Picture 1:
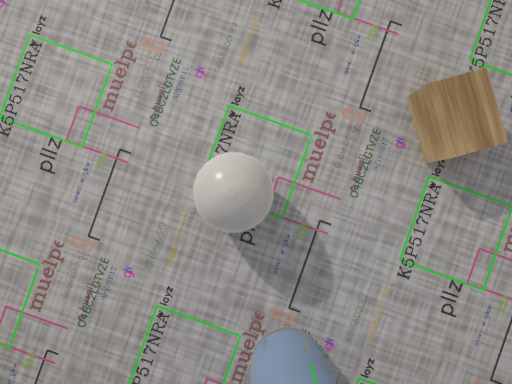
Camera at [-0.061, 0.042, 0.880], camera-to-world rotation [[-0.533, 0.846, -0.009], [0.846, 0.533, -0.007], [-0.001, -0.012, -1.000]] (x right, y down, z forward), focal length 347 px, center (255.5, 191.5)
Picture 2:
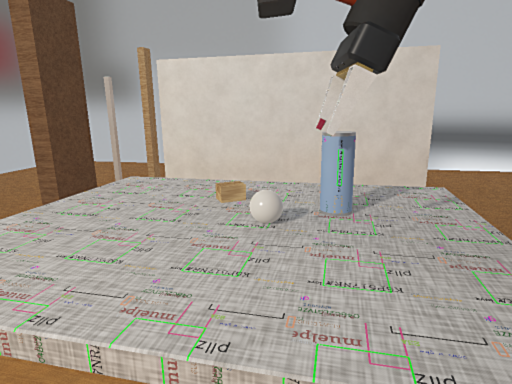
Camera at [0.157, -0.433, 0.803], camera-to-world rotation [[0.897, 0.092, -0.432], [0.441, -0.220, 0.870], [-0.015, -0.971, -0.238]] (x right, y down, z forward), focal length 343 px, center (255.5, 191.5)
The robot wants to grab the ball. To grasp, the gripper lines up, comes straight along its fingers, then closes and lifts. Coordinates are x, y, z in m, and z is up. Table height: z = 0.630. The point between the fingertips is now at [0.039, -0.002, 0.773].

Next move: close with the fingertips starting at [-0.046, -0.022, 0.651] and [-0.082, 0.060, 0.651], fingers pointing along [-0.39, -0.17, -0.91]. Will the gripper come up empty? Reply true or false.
false
